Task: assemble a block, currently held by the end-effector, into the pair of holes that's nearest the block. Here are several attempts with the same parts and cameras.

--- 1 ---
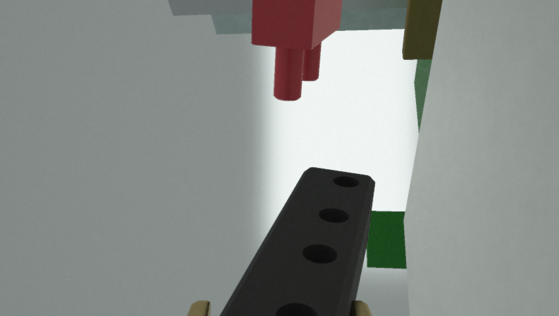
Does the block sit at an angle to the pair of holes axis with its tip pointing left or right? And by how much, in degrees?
0°
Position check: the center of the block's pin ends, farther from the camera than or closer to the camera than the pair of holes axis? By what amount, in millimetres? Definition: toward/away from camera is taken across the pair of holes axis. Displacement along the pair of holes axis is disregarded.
Farther, 2.9 mm
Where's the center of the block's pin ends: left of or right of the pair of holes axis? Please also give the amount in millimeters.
Left, 14.7 mm
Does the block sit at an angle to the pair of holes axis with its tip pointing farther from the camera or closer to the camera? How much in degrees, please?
0°
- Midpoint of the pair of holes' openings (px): (340, 197)

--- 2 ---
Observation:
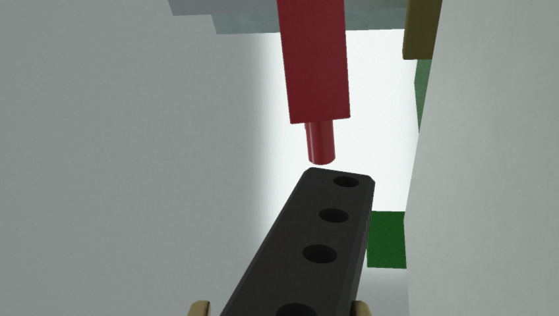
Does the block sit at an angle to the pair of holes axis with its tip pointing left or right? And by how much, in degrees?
Right, 9°
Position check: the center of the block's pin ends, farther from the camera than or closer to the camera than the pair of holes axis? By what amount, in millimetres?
Farther, 1.5 mm
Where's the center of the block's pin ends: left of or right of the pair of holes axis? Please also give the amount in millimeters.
Left, 7.6 mm
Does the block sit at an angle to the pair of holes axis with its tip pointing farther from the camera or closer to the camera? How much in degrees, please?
Farther, 3°
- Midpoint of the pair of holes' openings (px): (340, 197)

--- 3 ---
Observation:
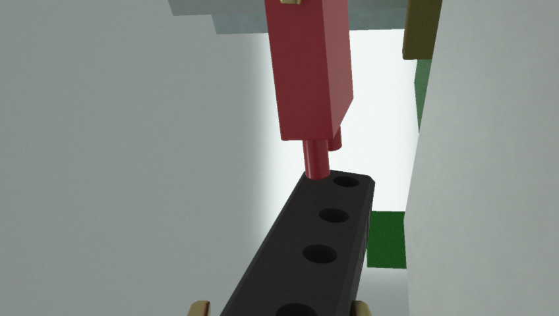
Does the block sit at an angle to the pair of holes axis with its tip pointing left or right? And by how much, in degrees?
Right, 10°
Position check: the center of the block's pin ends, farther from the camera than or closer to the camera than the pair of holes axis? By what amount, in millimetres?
Farther, 13.2 mm
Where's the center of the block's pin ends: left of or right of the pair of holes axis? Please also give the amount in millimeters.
Left, 5.6 mm
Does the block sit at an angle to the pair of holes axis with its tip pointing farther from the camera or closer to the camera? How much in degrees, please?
0°
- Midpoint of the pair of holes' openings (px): (340, 197)

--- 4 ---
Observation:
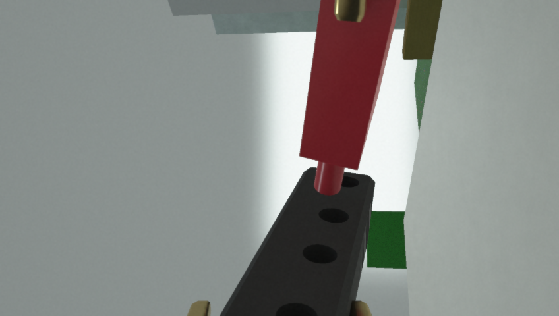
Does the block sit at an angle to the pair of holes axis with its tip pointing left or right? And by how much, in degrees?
Left, 4°
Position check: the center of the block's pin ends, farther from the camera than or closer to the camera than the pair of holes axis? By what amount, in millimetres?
Farther, 0.4 mm
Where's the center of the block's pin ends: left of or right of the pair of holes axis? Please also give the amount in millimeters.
Left, 2.5 mm
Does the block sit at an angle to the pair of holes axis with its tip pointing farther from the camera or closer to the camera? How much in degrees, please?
Farther, 13°
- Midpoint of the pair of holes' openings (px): (340, 197)

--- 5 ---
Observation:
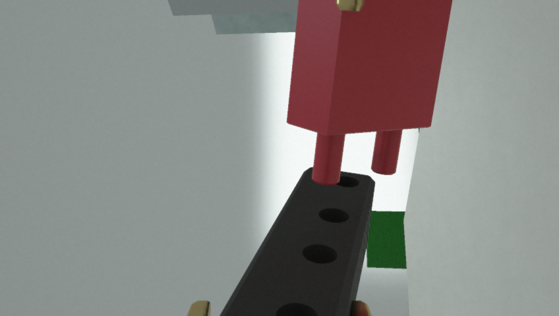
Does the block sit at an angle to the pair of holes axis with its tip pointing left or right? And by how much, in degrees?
Left, 1°
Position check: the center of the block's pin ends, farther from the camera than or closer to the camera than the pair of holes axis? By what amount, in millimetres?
Closer, 6.8 mm
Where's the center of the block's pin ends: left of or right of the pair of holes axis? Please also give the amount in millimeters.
Right, 3.6 mm
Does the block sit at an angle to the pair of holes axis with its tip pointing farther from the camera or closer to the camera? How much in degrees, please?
Closer, 8°
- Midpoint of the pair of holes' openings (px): (340, 197)

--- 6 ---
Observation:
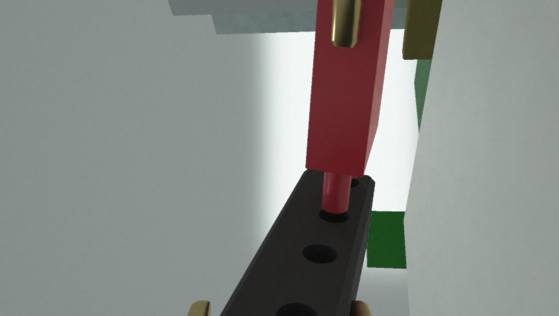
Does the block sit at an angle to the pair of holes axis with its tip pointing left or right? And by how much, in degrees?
0°
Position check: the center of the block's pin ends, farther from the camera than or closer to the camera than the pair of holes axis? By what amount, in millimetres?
0.0 mm
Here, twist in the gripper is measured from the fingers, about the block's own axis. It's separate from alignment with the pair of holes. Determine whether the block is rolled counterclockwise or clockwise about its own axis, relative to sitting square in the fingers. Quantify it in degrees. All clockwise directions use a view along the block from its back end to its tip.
0°
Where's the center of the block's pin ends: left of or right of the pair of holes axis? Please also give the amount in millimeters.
0.0 mm
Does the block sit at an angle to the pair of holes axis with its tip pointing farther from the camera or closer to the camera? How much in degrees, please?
0°
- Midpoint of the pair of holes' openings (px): (340, 197)

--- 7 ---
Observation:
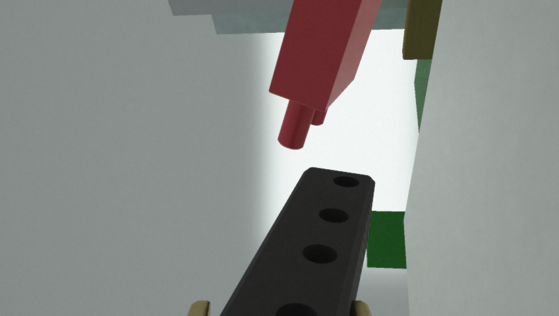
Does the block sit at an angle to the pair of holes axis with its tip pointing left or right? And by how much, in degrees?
Left, 13°
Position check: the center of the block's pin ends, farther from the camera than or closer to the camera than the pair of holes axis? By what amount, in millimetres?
Farther, 1.4 mm
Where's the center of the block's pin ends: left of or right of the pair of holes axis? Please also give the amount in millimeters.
Left, 12.8 mm
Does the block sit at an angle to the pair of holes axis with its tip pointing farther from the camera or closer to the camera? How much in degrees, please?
Farther, 1°
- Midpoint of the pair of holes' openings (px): (340, 197)

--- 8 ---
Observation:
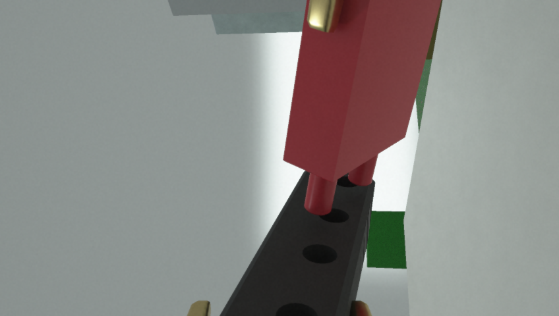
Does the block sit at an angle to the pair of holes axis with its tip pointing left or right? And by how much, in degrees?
Left, 5°
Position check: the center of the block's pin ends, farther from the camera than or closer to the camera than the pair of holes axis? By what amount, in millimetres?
Closer, 5.7 mm
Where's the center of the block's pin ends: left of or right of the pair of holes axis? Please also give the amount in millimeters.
Left, 0.3 mm
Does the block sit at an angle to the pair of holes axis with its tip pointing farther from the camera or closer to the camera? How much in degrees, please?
Farther, 3°
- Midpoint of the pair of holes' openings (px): (340, 197)
